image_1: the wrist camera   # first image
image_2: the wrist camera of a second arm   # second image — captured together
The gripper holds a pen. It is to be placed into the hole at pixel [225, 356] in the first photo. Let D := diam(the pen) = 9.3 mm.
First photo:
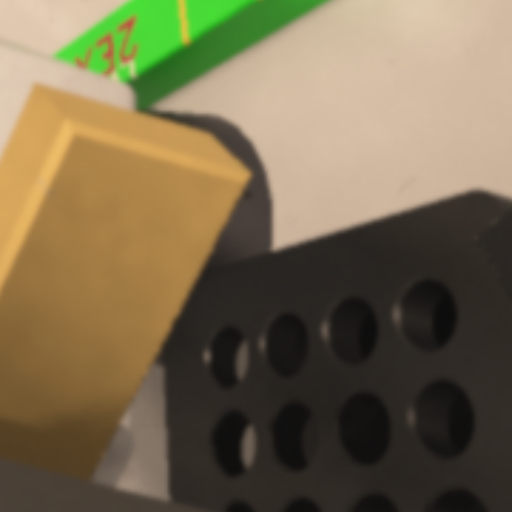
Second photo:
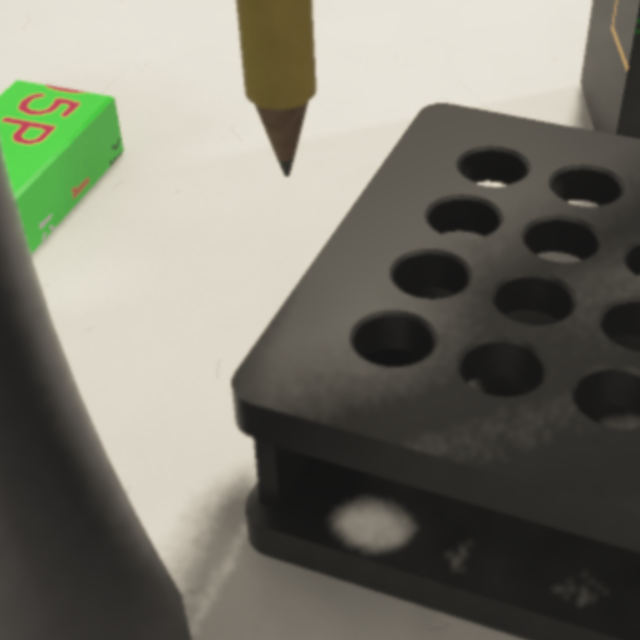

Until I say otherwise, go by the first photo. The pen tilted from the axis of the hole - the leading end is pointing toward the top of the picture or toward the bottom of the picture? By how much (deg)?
0°
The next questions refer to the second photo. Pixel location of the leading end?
(287, 175)
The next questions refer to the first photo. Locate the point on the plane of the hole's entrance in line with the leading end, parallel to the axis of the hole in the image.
(289, 205)
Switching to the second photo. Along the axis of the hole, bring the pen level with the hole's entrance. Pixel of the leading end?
(289, 220)
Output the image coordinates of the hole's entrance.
(393, 337)
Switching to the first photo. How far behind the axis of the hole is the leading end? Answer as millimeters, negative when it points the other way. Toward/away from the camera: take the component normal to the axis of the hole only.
-9
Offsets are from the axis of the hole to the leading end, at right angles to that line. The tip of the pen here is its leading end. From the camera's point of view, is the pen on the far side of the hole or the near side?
The near side
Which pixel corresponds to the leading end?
(251, 194)
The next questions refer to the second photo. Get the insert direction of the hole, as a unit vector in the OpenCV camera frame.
[0.01, 0.70, 0.71]
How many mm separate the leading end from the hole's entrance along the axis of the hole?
7 mm
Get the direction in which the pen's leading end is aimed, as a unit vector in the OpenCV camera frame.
[0.03, 0.69, 0.72]
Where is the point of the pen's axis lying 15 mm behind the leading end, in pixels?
(279, 71)
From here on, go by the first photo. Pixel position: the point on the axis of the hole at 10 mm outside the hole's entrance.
(174, 342)
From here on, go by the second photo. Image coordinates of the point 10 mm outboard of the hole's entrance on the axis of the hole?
(395, 272)
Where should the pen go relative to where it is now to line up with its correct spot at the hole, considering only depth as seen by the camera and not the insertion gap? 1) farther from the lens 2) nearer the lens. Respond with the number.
2
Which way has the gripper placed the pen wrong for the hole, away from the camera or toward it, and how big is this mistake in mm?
Away from the camera, 26 mm.
